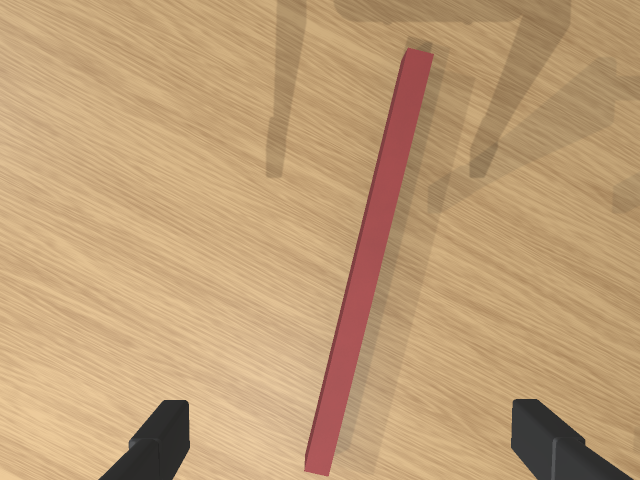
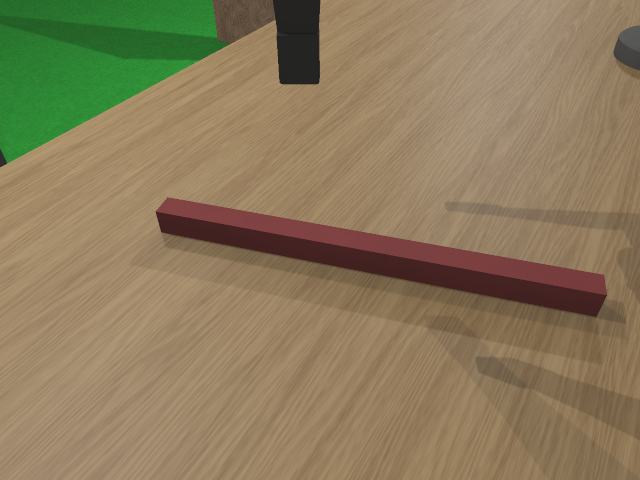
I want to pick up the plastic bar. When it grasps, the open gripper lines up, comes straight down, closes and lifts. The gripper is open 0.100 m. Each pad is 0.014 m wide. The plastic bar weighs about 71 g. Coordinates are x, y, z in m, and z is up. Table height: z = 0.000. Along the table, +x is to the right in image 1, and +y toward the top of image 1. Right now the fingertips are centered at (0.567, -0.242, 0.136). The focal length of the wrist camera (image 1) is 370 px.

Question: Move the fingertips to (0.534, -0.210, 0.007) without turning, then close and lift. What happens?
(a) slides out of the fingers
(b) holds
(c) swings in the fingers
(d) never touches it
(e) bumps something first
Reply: e

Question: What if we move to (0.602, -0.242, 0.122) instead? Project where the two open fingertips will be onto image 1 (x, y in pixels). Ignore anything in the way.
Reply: (303, 402) and (588, 401)

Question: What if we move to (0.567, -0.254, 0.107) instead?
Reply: (216, 413) and (471, 412)

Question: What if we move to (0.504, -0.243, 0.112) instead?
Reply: (43, 389) and (311, 388)

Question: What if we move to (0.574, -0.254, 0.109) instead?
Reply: (232, 414) and (491, 413)
